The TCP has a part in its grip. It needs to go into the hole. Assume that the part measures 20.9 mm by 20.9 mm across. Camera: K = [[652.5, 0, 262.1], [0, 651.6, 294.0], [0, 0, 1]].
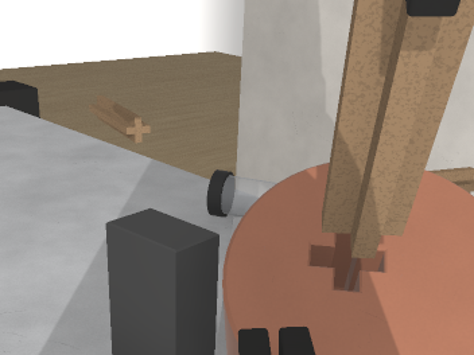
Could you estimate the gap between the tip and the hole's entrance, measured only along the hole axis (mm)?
27 mm

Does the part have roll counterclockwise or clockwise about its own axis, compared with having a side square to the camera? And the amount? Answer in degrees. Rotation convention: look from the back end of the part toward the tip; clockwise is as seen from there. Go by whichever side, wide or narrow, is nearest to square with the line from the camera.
Counterclockwise, 13°

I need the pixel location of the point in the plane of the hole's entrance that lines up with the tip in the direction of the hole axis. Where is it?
[347, 276]

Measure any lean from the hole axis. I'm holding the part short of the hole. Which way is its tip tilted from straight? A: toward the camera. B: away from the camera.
A

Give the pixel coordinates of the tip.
[361, 224]

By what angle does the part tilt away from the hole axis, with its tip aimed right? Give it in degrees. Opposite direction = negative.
1

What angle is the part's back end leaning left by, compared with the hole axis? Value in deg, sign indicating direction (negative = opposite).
1

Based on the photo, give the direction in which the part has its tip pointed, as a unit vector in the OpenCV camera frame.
[-0.02, 0.51, 0.86]

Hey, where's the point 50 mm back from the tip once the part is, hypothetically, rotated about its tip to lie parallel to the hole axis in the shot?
[402, 78]

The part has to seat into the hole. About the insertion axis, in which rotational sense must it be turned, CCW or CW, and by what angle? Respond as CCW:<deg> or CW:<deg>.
CW:2

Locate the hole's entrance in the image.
[347, 257]

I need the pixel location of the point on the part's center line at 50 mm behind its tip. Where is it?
[399, 70]

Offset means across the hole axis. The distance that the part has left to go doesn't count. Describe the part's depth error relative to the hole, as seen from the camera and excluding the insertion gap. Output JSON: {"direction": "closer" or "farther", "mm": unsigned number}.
{"direction": "closer", "mm": 7}

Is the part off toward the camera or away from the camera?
toward the camera
